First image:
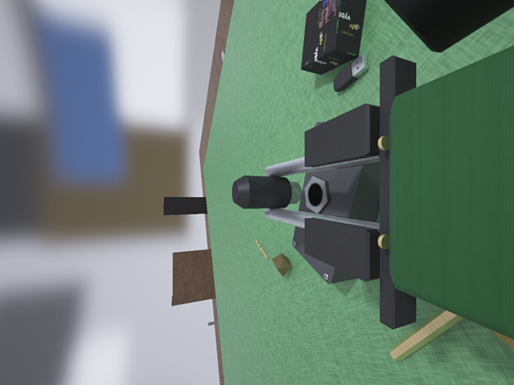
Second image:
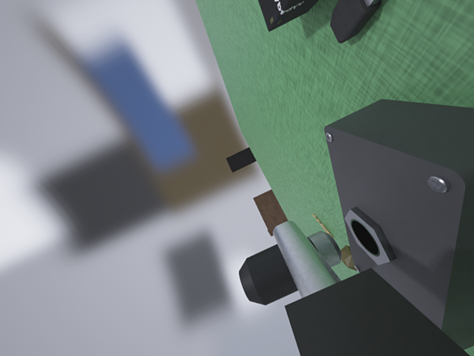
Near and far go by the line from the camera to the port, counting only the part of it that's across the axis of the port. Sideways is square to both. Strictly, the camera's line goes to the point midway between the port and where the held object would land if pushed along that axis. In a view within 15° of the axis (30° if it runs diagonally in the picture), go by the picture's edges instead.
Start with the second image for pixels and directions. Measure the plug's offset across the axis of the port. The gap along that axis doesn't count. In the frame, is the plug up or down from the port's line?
It's up from the line in the frame.
